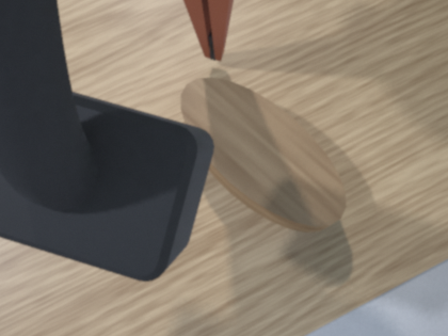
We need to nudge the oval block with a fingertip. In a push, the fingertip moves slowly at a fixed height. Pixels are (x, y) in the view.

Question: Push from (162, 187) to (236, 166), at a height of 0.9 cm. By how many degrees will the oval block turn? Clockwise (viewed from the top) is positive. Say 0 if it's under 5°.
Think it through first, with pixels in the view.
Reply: In the view, it goes mostly right.
The center of mass is at (259, 156).
The push's line passes through the center of mass.
Pushing right, through the center of mass, slides it with almost no turn.
Answer: 0
